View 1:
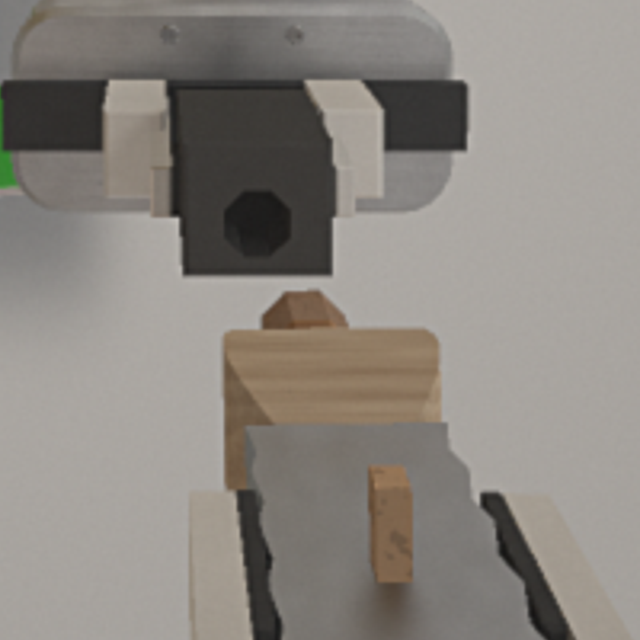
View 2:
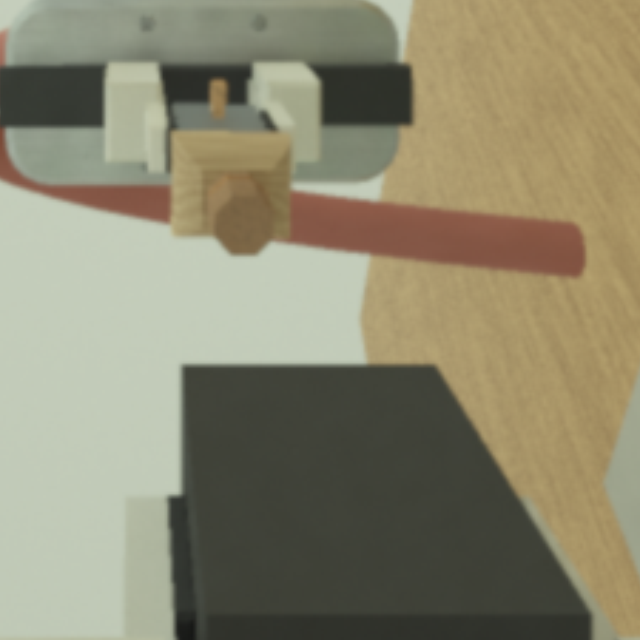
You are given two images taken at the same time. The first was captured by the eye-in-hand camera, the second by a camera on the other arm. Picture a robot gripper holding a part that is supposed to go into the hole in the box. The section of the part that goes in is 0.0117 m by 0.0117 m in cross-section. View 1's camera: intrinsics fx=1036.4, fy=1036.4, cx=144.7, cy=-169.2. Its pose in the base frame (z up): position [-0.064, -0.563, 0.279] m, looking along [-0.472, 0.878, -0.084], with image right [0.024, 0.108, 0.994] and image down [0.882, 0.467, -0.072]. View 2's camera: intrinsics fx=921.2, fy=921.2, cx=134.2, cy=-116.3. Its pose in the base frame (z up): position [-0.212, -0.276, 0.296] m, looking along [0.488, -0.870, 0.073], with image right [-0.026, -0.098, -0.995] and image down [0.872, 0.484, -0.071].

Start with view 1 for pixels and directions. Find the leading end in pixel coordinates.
(302, 329)
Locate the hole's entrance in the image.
(257, 223)
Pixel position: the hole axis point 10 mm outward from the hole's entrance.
(262, 244)
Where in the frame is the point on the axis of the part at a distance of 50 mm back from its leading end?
(377, 594)
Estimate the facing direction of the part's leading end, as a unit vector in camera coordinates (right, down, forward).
[0.01, -0.02, 1.00]
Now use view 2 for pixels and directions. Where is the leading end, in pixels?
(244, 225)
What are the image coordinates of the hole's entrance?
(308, 494)
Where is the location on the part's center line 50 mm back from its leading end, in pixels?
(220, 149)
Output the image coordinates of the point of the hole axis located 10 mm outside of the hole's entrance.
(294, 444)
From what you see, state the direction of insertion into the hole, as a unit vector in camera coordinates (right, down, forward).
[0.00, 0.00, -1.00]
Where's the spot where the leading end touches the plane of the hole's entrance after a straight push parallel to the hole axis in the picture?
(305, 414)
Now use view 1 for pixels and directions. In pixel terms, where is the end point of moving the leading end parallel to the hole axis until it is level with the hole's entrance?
(259, 175)
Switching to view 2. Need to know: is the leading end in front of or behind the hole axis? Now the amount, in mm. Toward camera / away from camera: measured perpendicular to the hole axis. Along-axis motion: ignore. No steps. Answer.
In front, 9.5 mm
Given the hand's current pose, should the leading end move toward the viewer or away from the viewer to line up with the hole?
Away
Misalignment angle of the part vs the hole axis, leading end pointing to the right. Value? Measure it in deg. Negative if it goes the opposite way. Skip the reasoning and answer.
0
